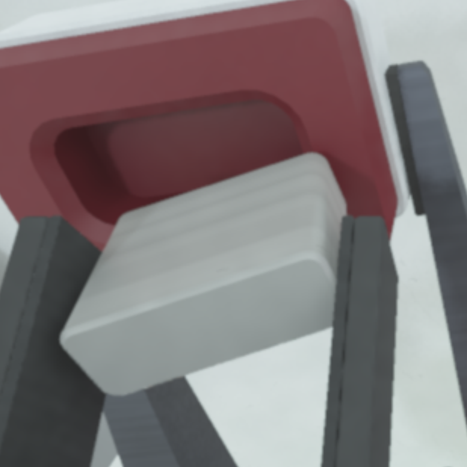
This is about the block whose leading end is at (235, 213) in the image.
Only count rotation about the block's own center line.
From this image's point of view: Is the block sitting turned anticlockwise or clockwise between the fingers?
Anticlockwise
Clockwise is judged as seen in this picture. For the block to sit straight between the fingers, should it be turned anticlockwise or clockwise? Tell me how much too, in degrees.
15° clockwise
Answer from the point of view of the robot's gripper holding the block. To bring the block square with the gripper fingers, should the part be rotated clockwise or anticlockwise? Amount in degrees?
15° clockwise
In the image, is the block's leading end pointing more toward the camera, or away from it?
Away
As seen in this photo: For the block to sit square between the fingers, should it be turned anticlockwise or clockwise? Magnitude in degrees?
15° clockwise
